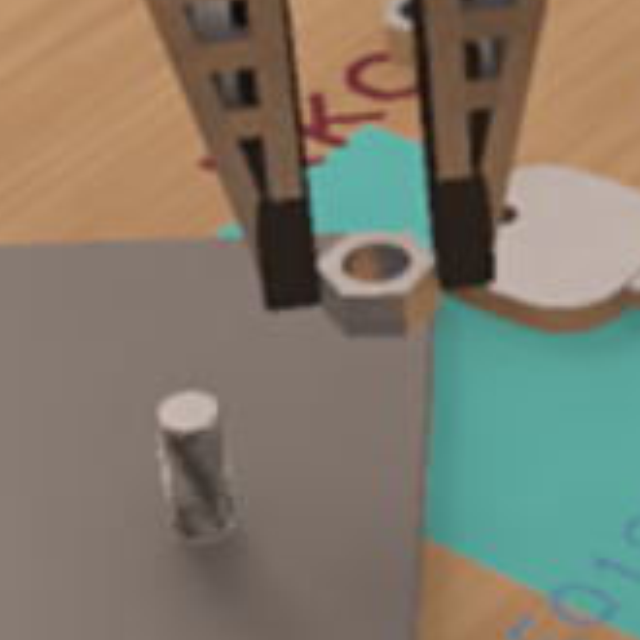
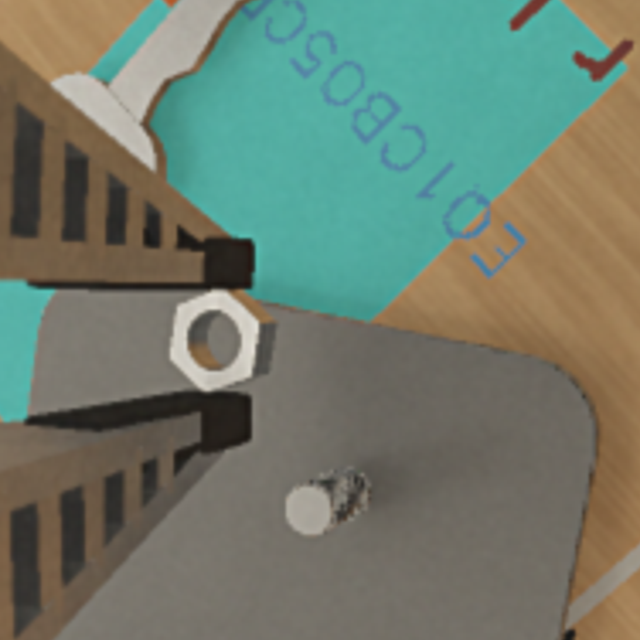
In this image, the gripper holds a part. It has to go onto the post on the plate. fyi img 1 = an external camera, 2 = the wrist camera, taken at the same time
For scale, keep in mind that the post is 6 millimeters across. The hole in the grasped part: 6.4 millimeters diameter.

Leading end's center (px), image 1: [380, 307]
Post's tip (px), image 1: [187, 410]
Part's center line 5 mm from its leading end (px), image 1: [376, 263]
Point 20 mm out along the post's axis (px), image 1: [162, 230]
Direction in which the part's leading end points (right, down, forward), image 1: [0.11, 0.85, 0.51]
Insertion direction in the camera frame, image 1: [0.11, 0.85, 0.51]
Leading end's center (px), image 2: [234, 338]
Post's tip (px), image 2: [308, 510]
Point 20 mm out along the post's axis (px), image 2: [231, 546]
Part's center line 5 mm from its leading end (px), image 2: [214, 340]
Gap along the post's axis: 3.3 mm
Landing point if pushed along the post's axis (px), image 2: [247, 337]
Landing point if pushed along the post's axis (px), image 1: [383, 336]
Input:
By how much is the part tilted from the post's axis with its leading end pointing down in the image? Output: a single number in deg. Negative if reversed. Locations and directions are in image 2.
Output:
0
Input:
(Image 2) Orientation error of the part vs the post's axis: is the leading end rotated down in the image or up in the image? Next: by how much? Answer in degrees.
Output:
0 deg
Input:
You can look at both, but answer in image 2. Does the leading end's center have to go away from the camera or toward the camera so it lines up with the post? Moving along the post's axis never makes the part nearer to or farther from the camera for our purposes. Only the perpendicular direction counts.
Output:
Toward
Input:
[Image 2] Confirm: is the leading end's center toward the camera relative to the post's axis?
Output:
No
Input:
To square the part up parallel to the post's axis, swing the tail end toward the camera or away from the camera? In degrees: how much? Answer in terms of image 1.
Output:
0 deg
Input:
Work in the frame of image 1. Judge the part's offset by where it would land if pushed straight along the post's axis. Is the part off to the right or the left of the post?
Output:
It's off to the right.
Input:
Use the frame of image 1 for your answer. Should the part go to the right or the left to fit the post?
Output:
It should go to the left.
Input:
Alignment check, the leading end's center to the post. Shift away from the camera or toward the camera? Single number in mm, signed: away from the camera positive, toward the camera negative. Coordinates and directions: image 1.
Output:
-7.7
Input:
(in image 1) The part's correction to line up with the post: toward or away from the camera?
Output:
Toward
